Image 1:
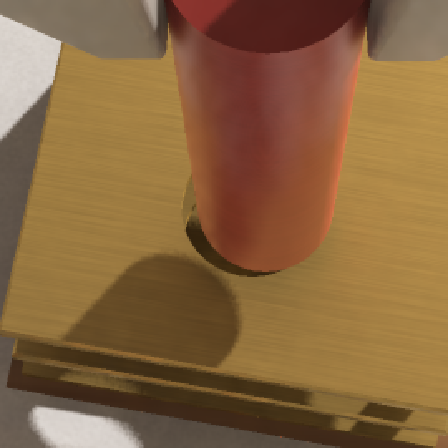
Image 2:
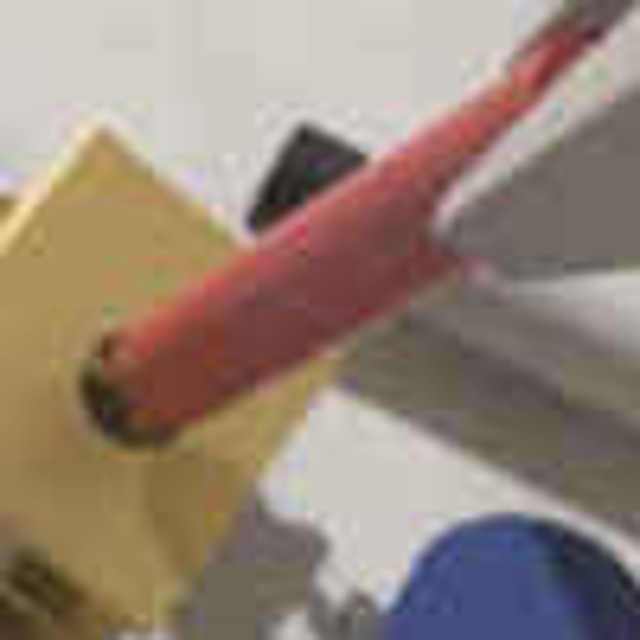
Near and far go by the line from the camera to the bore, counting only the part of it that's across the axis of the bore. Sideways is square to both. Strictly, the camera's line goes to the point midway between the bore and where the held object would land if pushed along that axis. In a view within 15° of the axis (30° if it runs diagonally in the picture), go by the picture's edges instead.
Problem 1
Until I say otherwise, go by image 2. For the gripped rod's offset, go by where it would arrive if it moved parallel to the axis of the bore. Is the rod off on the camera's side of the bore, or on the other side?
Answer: the other side
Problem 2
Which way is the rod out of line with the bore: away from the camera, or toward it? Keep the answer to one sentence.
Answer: It is out of line away from the camera.
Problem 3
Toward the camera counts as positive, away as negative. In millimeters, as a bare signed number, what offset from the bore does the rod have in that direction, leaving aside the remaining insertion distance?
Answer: -1.9
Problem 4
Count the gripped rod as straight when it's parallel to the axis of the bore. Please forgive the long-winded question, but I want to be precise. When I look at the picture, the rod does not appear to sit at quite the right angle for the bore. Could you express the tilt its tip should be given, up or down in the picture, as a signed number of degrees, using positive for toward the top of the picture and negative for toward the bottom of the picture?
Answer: -3°
